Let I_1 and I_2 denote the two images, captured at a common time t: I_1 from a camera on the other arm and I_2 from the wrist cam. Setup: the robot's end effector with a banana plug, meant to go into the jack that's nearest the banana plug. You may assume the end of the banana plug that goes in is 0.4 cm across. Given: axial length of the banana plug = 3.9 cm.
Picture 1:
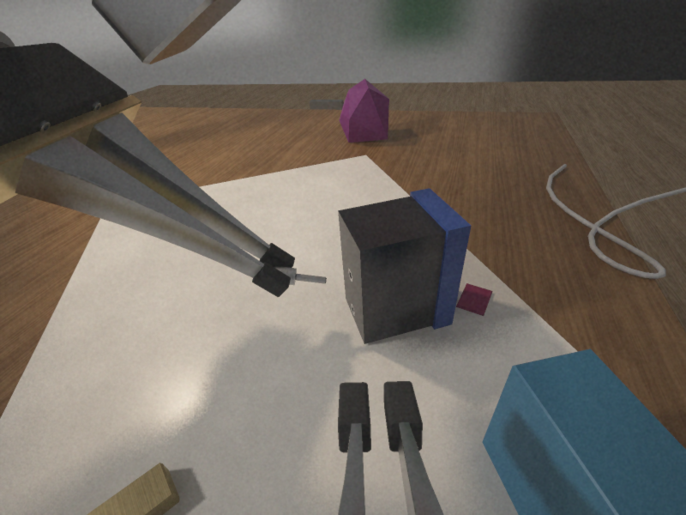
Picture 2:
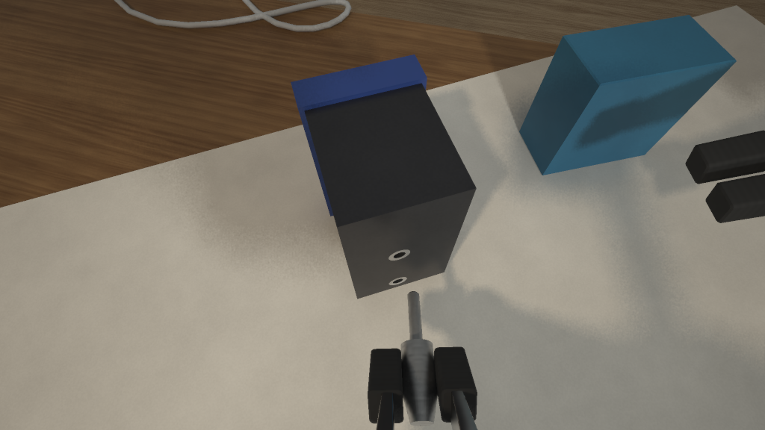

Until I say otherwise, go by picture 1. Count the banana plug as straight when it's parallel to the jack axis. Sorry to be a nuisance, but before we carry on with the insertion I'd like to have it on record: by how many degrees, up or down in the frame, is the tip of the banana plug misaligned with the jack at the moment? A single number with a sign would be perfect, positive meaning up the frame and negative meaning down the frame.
-20°
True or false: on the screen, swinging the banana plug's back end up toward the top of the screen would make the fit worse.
True
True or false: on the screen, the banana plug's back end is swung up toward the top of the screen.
True
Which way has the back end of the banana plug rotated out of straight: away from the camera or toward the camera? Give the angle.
Away from the camera, 4°
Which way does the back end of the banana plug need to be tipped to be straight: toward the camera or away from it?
The back end needs to be tipped toward the camera.
